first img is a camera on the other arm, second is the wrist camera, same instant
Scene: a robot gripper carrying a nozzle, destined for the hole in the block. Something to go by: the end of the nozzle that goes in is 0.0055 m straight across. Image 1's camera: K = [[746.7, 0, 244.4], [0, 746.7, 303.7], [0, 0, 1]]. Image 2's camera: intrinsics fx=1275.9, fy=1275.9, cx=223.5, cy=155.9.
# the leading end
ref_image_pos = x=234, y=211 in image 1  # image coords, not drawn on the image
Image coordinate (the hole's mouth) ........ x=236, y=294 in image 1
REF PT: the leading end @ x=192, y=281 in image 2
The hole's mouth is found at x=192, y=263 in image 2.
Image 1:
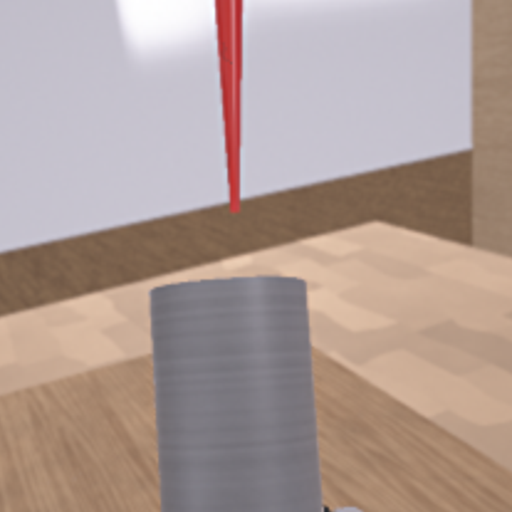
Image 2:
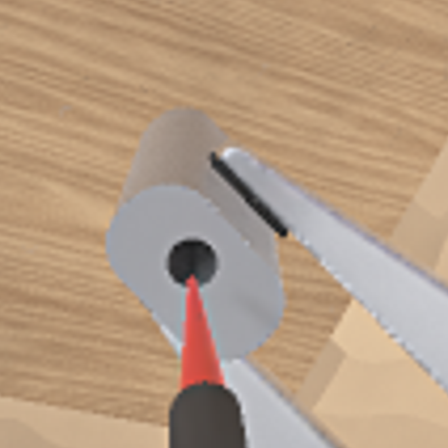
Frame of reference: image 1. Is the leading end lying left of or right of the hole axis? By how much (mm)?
right, 0.4 mm
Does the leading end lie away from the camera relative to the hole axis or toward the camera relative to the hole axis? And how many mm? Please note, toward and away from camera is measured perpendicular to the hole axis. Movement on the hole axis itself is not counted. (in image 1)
away, 0.1 mm
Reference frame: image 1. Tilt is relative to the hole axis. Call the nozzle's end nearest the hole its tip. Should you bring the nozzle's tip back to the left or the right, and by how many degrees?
The right, 2°
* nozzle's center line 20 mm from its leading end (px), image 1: x=230, y=51
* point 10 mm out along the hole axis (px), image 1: x=231, y=213
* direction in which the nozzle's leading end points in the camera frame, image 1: [0.03, 1.00, -0.06]
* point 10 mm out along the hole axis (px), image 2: x=190, y=283
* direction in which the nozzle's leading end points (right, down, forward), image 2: [-0.05, -0.19, 0.98]
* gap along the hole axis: 10.2 mm
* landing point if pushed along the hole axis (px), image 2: x=193, y=260
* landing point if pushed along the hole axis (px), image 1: x=240, y=294
